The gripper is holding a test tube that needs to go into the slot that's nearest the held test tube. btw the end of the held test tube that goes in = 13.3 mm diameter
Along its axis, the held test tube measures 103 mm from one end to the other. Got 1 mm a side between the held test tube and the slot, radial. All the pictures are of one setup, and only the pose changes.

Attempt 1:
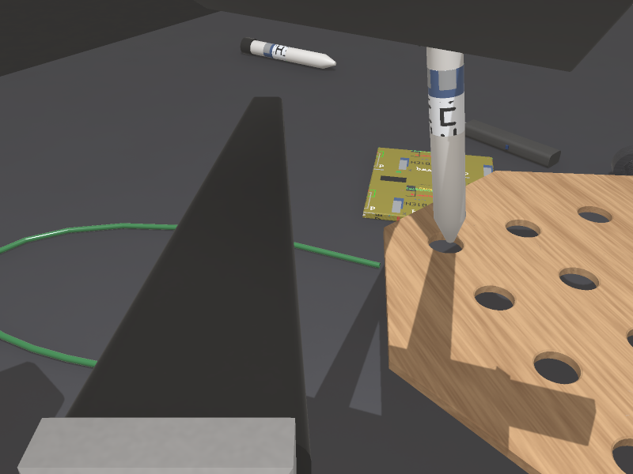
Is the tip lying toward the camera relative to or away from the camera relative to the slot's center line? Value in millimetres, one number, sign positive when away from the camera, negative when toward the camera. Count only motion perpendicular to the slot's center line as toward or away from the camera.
-3

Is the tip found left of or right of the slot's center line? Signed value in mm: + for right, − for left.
2

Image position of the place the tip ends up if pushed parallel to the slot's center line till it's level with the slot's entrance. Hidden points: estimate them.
(449, 246)

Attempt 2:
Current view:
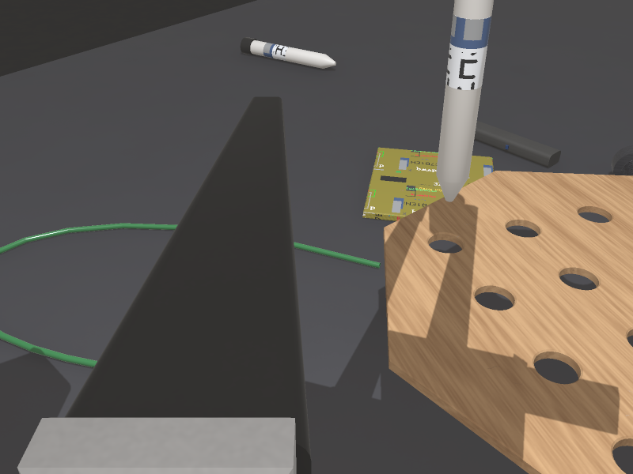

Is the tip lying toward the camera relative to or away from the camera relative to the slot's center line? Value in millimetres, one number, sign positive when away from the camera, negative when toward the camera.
2

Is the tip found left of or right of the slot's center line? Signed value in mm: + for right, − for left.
-1

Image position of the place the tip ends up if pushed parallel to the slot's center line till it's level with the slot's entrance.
(443, 239)

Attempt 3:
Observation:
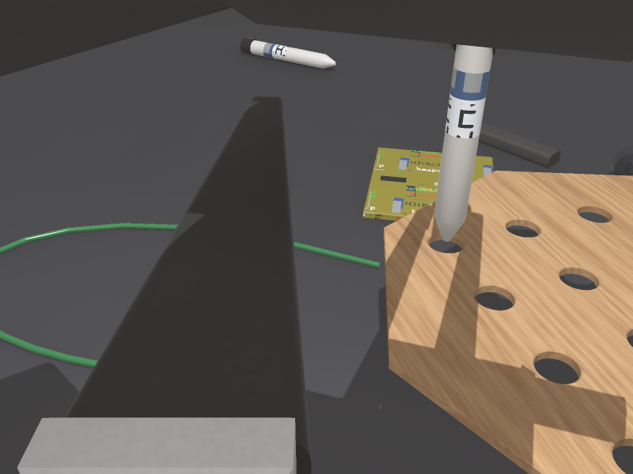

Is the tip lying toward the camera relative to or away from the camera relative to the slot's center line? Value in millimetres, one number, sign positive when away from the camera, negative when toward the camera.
0

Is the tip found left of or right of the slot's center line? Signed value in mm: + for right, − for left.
0

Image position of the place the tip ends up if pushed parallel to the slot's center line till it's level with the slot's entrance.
(446, 242)

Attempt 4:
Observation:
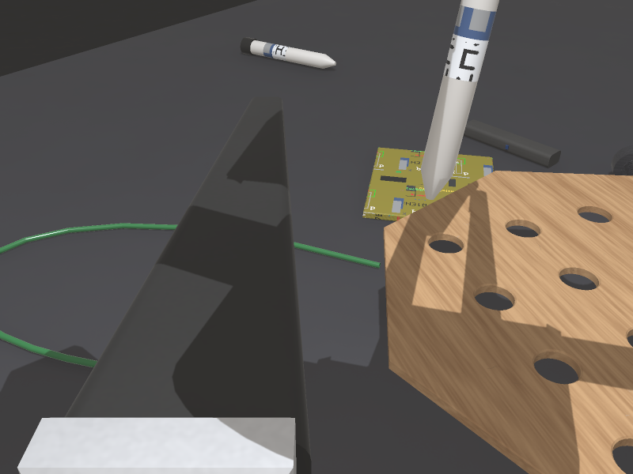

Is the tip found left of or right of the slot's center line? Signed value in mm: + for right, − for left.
-9

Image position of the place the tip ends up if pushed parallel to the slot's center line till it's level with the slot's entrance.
(424, 240)

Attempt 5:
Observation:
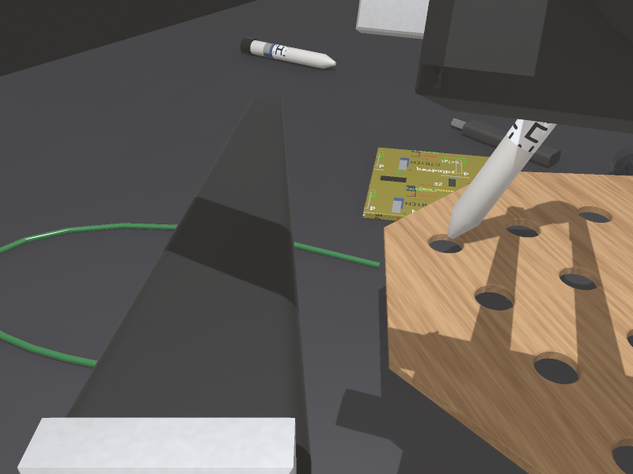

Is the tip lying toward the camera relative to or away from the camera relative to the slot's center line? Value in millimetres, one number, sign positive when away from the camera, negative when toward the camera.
4

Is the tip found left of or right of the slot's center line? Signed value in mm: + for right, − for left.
2

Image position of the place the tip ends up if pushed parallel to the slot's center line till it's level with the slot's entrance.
(450, 237)

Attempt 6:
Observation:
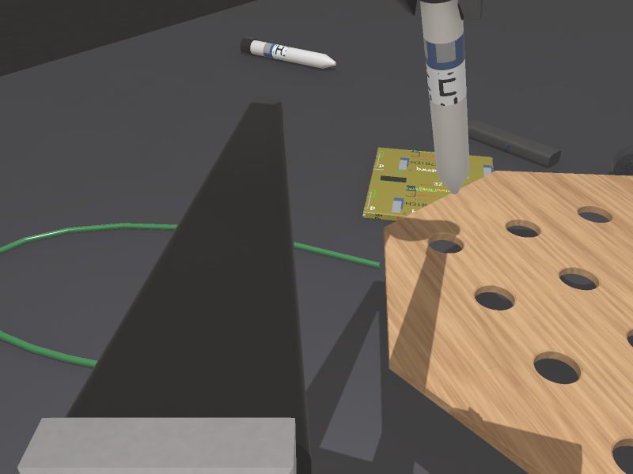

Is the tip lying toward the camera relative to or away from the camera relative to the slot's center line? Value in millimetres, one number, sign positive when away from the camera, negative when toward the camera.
6

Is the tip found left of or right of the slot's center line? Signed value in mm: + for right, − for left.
0

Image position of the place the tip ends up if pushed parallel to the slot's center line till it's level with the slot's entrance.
(447, 235)
